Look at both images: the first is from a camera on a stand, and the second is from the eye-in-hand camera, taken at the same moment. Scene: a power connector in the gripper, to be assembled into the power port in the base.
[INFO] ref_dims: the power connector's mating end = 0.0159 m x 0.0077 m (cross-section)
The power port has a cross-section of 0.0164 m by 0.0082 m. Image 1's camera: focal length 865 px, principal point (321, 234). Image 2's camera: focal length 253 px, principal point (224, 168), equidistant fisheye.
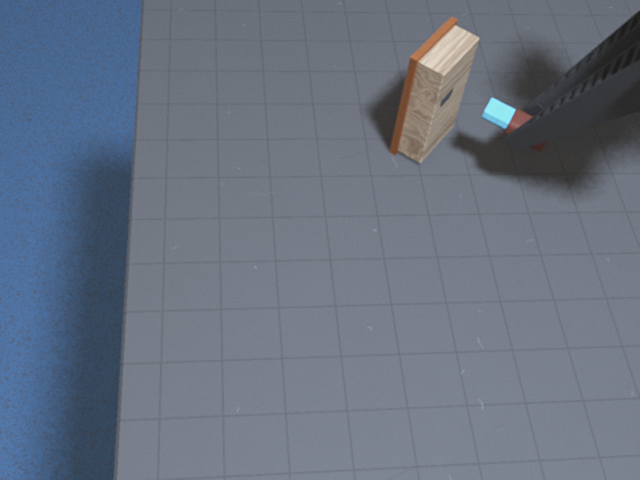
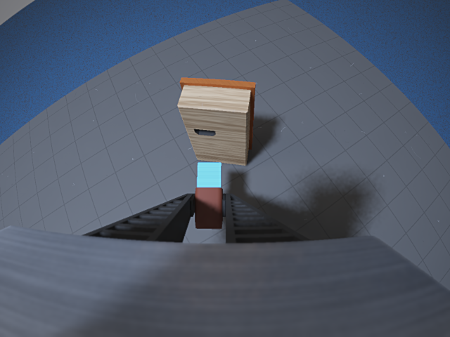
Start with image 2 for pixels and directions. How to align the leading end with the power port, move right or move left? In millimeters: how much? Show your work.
Leading end at (209, 164), power port at (205, 132)
Gap along the axis ≈ 25.4 mm
Pushed straight in, it lands at (216, 133)
Its miss has a component of 10.9 px right
Scale that way ≈ 1.33 px/mm
Offset = 10.9 / 1.33 = 8.2 mm
=> 8.2 mm left

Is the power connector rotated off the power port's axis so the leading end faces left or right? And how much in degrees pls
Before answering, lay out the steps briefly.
Leading end at (209, 164)
30 mm back along its center line: (209, 206)
If it were straight, that would be at (201, 205)
The difference has a component of 8.0 px right
At about 1.5 px/mm, that's 8.0 / 1.5 = 5.3 mm
Its rear end leans asin(5.3 / 30) = 10° that way, so its leading end points left
=> 10° left

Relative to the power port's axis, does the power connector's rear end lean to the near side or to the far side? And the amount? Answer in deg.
5° to the far side

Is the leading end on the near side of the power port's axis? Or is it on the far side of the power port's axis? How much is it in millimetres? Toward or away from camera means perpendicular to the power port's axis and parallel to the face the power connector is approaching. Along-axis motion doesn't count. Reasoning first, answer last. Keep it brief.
Image 2: leading end at (209, 164), power port at (205, 132)
Image 1: leading end at (485, 108), power port at (446, 98)
Let g be the gap along the axis, d the offset away from image 2's camera, and s the offset to the right in image 2
s ≈ 8.2 mm
In image 2 it looks 20.8 mm out along the axis: 0.87 g + 0.5 d - 0.01 s = 20.8
In image 1 it looks -6.2 mm across the axis (down is positive): 0.86 d - 0.52 s = -6.2
Solving: g = 25.3 mm, d = -2.3 mm
=> 2.3 mm to the near side
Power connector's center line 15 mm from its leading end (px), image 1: (506, 119)
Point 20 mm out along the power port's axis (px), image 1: (472, 112)
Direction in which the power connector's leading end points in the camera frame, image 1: [-0.87, -0.47, 0.10]
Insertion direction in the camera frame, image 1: [-0.81, -0.50, 0.29]
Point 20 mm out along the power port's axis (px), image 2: (199, 156)
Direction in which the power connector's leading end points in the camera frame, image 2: [0.00, -0.96, 0.28]
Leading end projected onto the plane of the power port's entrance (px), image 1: (452, 91)

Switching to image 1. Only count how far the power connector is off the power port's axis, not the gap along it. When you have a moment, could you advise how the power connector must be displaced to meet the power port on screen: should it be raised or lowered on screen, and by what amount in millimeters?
Lowered, 6.2 mm

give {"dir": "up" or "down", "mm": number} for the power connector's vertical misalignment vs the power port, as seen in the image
{"dir": "up", "mm": 6.2}

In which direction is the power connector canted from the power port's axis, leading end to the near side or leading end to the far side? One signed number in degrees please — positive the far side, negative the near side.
-11

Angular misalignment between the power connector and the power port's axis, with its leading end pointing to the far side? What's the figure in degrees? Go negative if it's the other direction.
-11
